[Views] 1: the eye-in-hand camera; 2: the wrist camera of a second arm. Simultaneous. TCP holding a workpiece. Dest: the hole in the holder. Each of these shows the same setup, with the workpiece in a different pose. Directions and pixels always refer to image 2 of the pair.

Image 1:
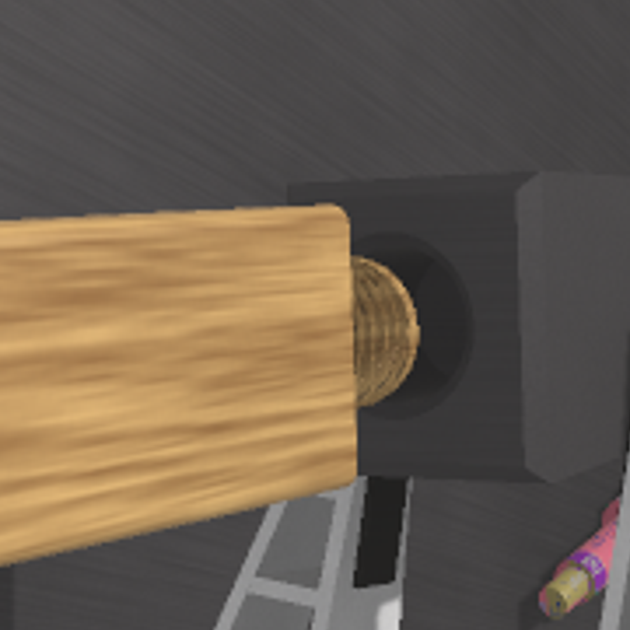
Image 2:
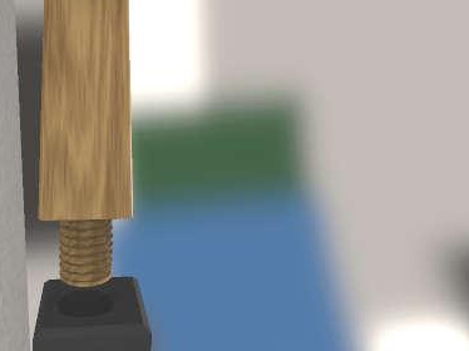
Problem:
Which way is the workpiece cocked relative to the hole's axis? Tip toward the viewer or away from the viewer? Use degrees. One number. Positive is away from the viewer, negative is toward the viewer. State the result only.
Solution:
0
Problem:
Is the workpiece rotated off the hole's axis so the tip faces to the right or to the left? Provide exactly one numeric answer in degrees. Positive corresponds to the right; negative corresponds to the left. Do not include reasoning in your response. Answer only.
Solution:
0
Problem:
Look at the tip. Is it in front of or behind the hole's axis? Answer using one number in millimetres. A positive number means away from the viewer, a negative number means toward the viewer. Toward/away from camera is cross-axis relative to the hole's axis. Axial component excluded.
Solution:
0
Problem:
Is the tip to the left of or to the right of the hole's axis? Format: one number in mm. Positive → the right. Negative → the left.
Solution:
0
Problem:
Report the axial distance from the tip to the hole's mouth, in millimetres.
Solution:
7

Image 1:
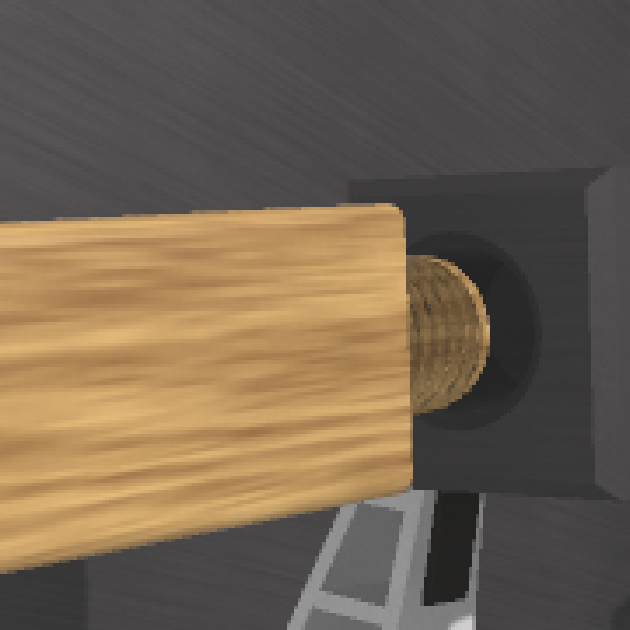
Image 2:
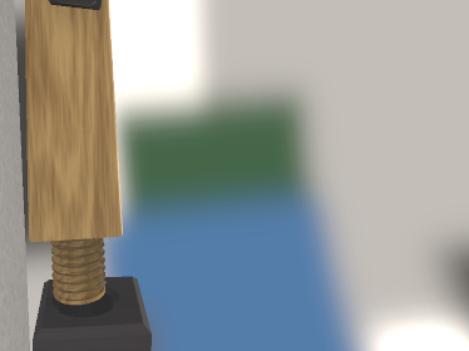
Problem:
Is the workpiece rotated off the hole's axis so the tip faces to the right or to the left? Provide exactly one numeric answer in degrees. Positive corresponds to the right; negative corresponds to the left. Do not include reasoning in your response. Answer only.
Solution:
2
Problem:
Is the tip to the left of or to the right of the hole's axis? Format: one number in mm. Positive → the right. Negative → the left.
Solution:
-2
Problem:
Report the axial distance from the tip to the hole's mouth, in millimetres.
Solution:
2
